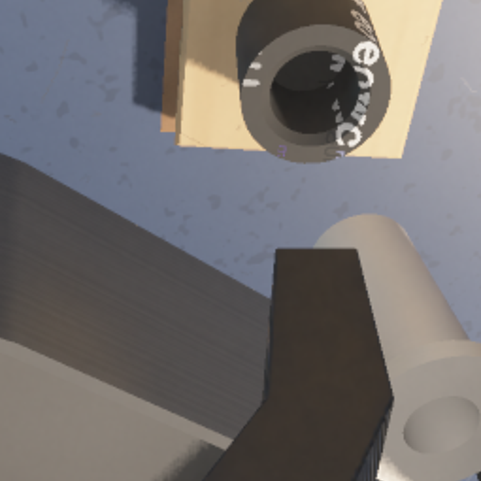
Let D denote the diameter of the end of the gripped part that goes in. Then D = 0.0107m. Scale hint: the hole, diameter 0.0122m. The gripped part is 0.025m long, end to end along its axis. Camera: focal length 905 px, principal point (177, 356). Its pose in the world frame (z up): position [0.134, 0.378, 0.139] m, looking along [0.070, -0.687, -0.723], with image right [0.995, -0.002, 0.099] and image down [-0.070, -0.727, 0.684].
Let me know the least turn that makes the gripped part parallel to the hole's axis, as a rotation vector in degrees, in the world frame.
[5, -7, 1]
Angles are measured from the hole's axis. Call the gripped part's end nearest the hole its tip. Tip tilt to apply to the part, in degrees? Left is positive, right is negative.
-8°
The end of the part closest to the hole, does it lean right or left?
It leans left.
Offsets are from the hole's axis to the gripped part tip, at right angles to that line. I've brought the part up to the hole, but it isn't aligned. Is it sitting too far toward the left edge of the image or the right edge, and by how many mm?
The right edge, 0.9 mm
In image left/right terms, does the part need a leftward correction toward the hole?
Yes
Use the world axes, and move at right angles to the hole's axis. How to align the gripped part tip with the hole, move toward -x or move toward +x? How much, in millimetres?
-x, 0.5 mm
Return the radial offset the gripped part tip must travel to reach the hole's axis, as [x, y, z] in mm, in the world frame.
[-0.5, -1.4, 0.0]
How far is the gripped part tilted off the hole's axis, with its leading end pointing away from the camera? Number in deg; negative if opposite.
2
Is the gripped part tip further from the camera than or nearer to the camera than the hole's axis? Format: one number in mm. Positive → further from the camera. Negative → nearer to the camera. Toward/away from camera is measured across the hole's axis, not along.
-1.2
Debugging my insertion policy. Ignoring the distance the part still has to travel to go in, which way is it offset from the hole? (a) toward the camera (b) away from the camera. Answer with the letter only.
a
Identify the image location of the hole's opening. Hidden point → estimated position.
(315, 98)
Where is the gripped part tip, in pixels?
(359, 259)
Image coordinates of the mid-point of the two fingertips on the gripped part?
(416, 353)
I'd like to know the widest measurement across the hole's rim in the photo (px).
93 px
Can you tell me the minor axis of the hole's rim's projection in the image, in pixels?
81 px
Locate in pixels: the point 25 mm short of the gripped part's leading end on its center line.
(440, 424)
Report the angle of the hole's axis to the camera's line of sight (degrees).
28°
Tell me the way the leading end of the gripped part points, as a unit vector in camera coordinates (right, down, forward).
[-0.11, -0.62, 0.78]
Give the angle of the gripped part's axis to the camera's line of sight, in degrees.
37°
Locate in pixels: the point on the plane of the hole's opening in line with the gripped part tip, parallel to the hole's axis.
(320, 88)
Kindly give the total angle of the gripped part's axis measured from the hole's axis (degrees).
8°
